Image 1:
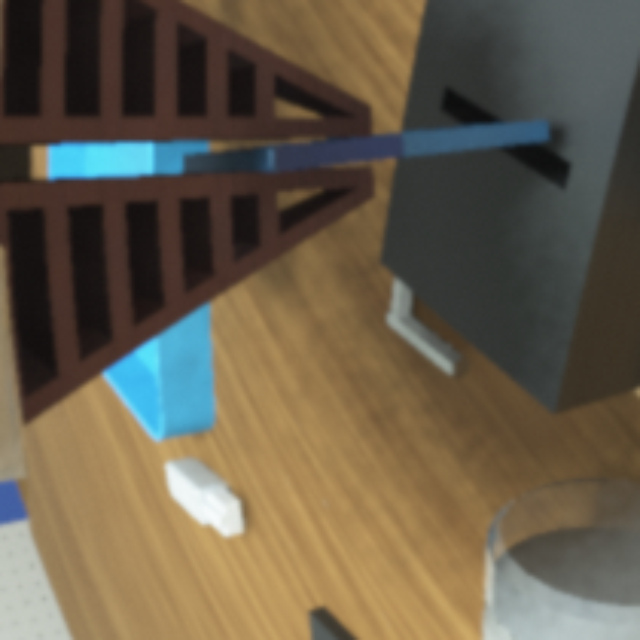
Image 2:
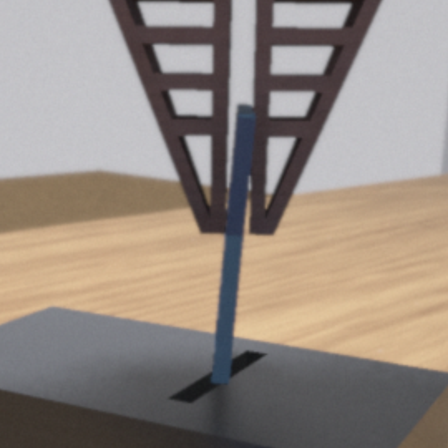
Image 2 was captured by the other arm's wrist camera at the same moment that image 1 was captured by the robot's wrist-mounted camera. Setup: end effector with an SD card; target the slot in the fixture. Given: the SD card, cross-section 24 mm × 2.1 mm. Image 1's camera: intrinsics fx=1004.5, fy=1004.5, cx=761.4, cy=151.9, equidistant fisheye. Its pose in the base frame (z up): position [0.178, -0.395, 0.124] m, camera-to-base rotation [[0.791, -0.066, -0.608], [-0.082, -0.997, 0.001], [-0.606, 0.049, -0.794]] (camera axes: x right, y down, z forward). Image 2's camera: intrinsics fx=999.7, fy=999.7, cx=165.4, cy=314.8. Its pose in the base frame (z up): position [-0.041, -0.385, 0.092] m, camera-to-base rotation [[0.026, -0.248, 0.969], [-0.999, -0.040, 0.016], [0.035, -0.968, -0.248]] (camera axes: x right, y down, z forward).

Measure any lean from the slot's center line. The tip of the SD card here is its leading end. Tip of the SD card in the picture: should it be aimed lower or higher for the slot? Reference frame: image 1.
lower

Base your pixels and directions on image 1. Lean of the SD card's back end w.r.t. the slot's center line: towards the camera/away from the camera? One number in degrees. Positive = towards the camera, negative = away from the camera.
0

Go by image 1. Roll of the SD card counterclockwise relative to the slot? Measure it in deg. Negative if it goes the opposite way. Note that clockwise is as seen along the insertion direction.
24

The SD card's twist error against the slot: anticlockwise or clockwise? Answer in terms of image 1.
The twist error is anticlockwise.
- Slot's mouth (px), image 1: (500, 134)
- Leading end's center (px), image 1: (482, 134)
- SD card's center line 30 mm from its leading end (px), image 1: (240, 160)
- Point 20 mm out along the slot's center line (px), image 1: (350, 141)
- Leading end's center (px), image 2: (221, 355)
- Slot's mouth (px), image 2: (221, 374)
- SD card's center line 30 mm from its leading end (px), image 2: (244, 125)
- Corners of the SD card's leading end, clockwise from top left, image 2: (215, 330), (229, 331), (228, 385), (211, 383)
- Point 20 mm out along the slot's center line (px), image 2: (229, 224)
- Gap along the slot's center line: 2.6 mm
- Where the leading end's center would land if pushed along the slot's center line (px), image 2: (220, 374)
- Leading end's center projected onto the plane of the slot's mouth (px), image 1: (500, 133)
